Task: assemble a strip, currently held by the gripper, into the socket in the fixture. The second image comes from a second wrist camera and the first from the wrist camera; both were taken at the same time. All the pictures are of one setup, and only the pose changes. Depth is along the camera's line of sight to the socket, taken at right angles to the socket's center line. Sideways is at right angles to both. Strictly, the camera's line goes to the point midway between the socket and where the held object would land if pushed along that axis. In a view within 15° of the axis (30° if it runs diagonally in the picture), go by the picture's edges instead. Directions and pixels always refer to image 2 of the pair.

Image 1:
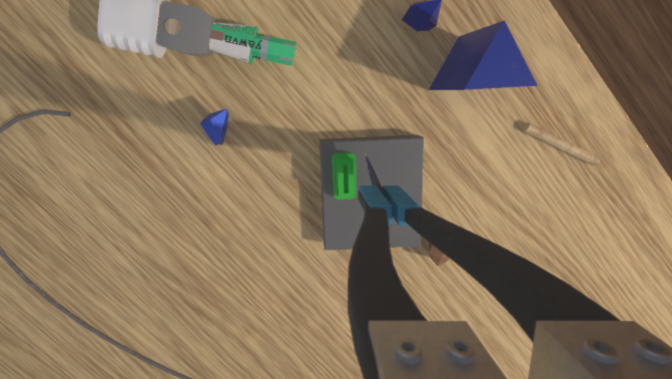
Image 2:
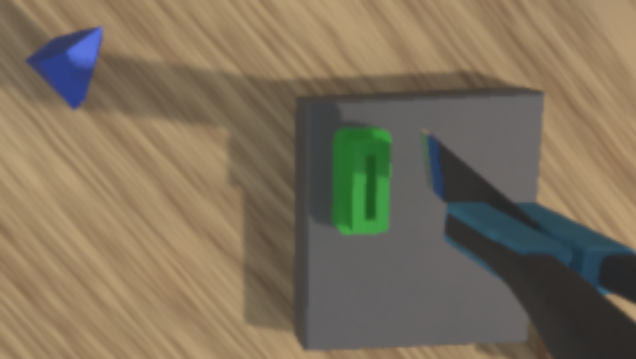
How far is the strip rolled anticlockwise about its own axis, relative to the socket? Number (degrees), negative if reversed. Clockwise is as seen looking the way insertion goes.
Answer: +12

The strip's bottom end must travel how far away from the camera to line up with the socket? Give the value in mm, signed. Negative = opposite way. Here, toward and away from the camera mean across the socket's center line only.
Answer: -6

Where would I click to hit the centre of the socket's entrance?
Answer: (371, 187)

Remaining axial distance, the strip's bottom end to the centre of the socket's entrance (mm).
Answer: 3 mm

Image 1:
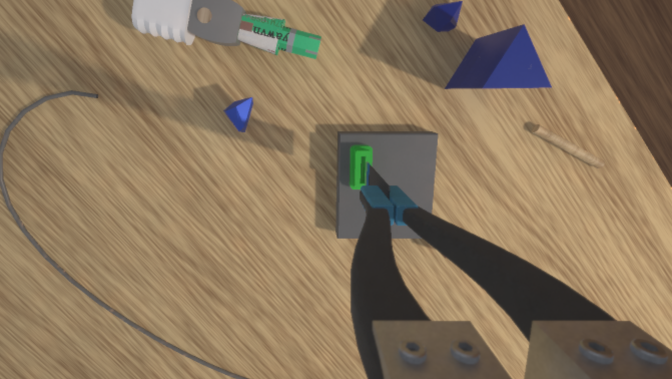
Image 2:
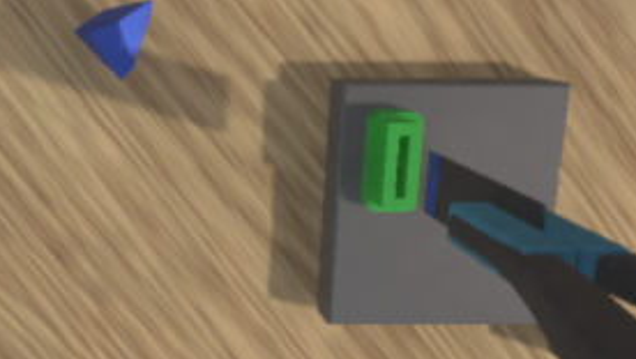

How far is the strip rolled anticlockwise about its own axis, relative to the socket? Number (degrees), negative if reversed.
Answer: 0

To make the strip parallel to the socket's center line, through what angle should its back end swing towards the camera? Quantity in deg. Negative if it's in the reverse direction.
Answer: 0

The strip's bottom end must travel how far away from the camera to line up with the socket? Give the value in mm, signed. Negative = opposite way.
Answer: 0

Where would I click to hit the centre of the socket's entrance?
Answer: (402, 167)

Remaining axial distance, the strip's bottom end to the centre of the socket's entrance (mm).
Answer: 12 mm

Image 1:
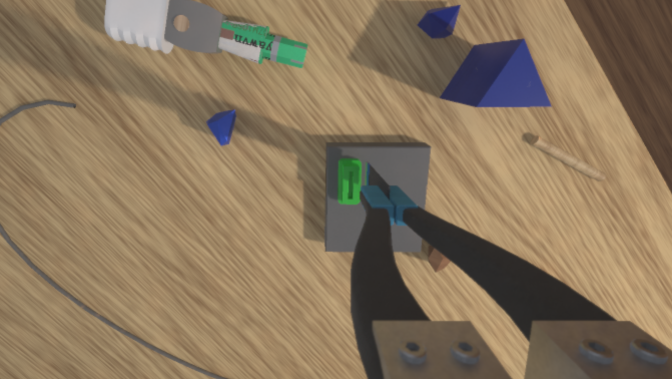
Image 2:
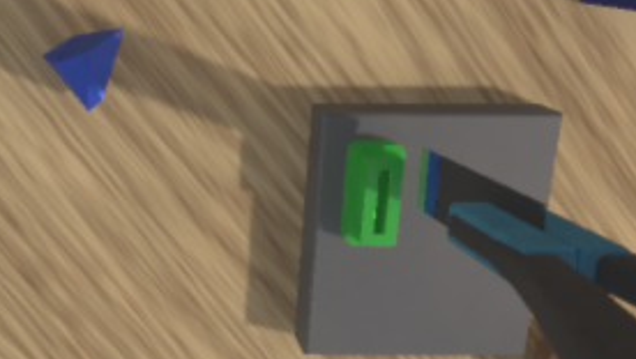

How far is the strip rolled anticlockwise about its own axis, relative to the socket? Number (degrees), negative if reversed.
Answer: 0

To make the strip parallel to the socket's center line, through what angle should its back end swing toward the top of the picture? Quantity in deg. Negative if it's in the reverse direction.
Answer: -4

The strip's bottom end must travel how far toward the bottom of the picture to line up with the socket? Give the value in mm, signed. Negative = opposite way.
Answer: +7

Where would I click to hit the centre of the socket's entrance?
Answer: (382, 202)

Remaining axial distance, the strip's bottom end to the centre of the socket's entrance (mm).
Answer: 2 mm

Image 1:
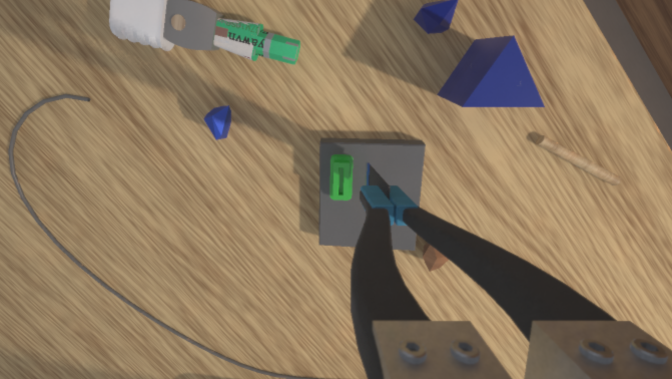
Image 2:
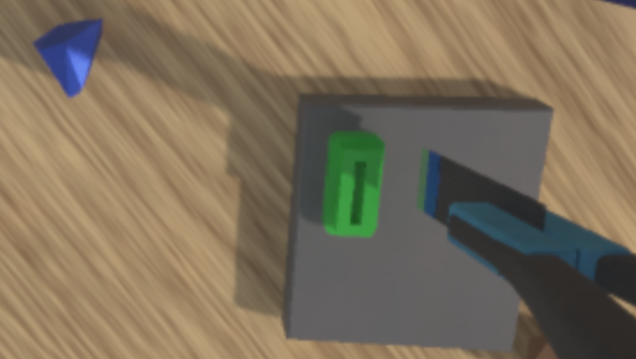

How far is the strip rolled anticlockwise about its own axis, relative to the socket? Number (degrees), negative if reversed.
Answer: 0

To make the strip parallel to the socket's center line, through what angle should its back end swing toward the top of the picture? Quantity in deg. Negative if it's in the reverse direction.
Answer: -6

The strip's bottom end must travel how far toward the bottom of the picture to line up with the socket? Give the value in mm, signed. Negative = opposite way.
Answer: +6

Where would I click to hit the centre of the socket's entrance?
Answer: (358, 193)

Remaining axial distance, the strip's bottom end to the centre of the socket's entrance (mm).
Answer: 2 mm

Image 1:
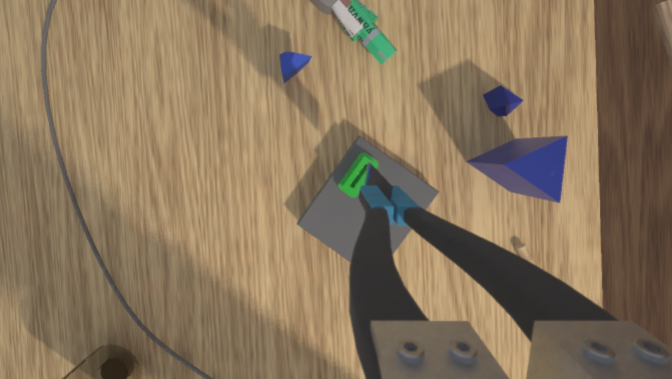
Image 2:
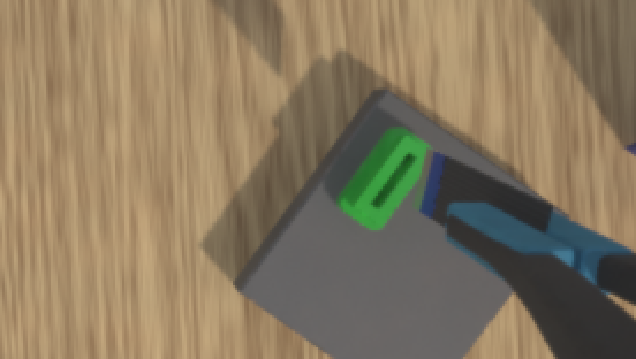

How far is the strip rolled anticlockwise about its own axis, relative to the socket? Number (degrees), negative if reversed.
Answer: +27

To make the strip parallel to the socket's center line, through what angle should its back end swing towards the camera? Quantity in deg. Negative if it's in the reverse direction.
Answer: +5

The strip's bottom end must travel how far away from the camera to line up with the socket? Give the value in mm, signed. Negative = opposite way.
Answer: -2

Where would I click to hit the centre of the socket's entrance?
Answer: (393, 180)

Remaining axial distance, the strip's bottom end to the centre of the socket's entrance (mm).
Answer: 13 mm

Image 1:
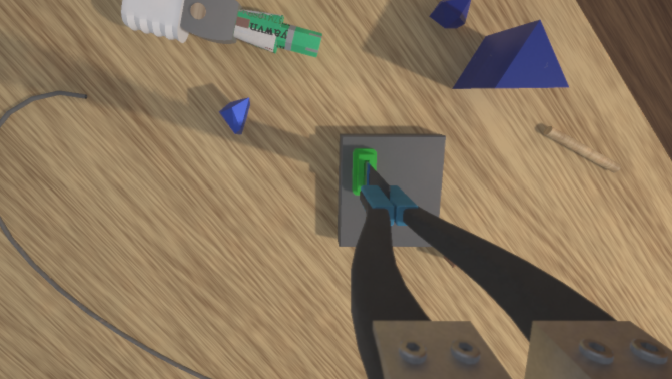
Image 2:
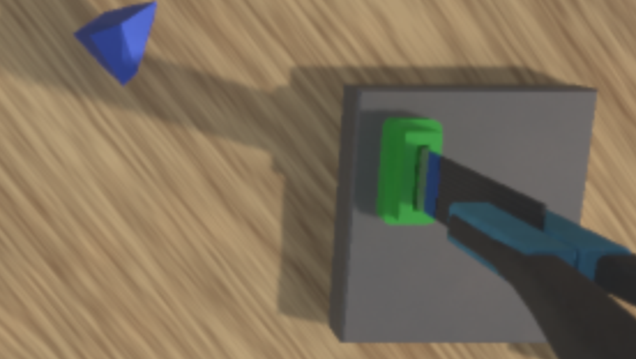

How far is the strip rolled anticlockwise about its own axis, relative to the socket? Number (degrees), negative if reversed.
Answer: 0

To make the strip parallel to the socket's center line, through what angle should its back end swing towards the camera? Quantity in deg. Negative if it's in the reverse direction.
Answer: 0

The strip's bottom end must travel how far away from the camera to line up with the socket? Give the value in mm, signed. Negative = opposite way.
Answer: 0

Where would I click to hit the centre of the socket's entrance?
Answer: (420, 177)

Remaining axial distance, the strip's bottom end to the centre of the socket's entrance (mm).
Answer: 1 mm
